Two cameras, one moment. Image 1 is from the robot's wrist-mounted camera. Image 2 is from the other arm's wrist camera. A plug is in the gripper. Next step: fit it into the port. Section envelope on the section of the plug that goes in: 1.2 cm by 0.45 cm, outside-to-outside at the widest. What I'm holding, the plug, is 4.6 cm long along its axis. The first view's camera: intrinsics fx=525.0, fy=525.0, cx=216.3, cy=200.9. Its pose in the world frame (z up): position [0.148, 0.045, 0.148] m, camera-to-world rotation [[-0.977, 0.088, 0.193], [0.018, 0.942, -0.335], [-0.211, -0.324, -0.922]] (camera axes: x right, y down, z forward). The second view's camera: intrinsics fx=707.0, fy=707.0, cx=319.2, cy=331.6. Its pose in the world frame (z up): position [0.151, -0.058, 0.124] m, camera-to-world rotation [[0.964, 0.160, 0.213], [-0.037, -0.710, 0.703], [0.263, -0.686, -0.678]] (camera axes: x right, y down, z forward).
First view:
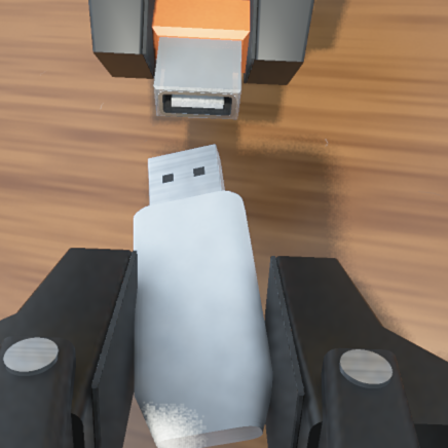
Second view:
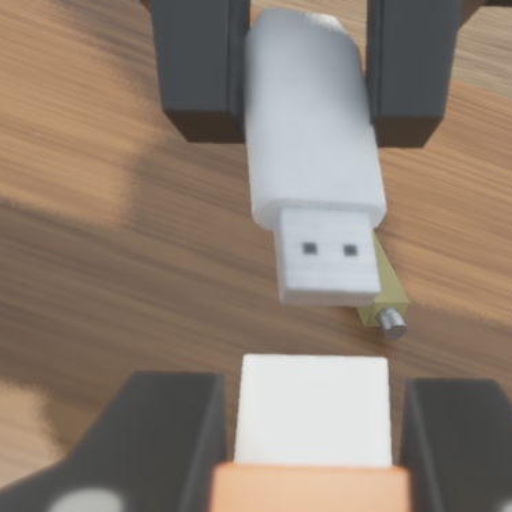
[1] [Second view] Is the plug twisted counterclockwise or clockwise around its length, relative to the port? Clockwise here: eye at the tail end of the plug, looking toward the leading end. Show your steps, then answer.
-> Across its leading end, its midline runs from (283, 296) to (375, 299)
Matched to the port, that would run from (282, 302) to (378, 294)
So it's rolled about 13° counterclockwise
So: counterclockwise
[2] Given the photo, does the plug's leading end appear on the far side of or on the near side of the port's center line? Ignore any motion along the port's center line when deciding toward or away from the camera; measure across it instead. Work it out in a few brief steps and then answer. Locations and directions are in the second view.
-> The second view: leading end at (330, 298), port at (315, 372)
The first view: leading end at (184, 159), port at (197, 104)
Let g be the gap along the axis, d the offset away from the second view's camera, and s the offset to the right in the second view
s ≈ 1.7 mm
In the second view it looks 9.3 mm out along the axis: 0.87 g - 0.5 d + 0.01 s = 9.3
In the first view it looks 9.5 mm out along the axis: 0.75 g + 0.66 d + 0.01 s = 9.5
Solving: g = 11.4 mm, d = 1.4 mm
So: far side
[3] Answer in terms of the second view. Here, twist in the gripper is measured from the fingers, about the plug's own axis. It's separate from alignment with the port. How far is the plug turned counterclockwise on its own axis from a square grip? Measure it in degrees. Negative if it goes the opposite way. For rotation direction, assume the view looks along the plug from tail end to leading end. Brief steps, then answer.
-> Across its leading end, its midline runs from (283, 296) to (375, 299)
Square in the fingers, that would run from (282, 302) to (378, 294)
So it's rolled about 14° counterclockwise
So: 14
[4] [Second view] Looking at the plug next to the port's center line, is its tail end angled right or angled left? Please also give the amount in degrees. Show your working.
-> Leading end at (330, 298)
30 mm back along its center line: (307, 111)
If it were straight, that would be at (332, 133)
The difference has a component of 25.1 px left
At about 6.9 px/mm, that's 25.1 / 6.9 = 3.6 mm
Its tail end leans asin(3.6 / 30) = 7° that way, so its leading end points right
So: 7 degrees left
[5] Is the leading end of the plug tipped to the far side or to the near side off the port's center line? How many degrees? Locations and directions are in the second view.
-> 9 degrees to the far side
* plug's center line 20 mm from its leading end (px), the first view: (193, 254)
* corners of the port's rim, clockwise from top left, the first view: (161, 93), (232, 96), (230, 115), (163, 112)
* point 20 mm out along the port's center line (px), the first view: (191, 197)
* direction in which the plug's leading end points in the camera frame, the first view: [-0.10, -0.77, 0.63]
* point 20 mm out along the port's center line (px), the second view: (318, 238)
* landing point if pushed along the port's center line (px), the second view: (329, 378)
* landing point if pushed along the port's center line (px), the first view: (188, 109)
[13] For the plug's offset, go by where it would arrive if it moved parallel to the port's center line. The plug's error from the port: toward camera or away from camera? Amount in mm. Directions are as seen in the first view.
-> Away from camera, 1.4 mm.
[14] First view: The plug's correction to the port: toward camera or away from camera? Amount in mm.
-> Toward camera, 1.4 mm.
